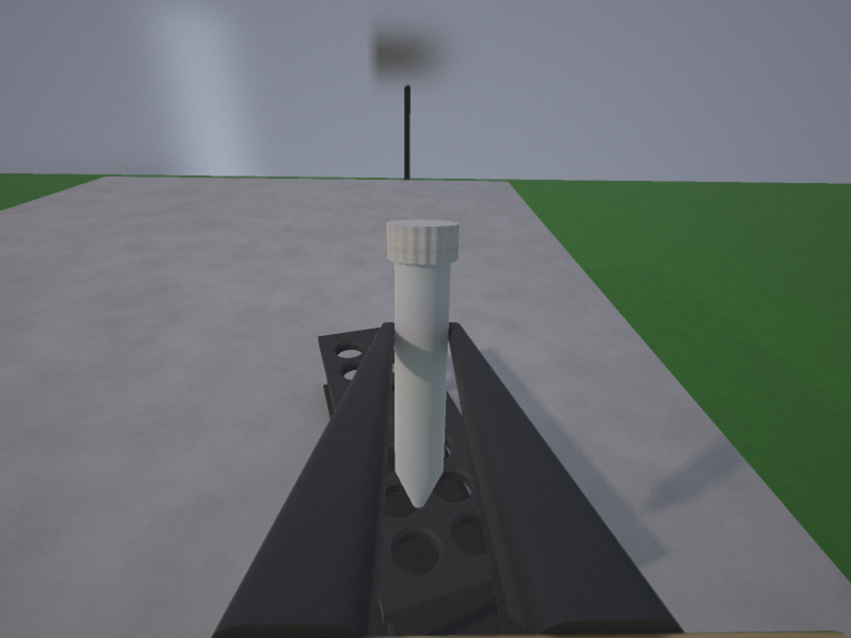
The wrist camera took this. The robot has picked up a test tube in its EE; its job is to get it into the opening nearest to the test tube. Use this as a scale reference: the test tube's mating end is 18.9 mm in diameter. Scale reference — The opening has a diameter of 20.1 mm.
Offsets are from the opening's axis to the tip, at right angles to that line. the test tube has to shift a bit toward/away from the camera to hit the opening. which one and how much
away, 3.6 mm
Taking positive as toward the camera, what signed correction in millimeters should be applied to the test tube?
-3.6 mm
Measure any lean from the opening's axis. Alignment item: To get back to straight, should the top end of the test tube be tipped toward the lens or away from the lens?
The top end should be tipped 11° toward the lens.
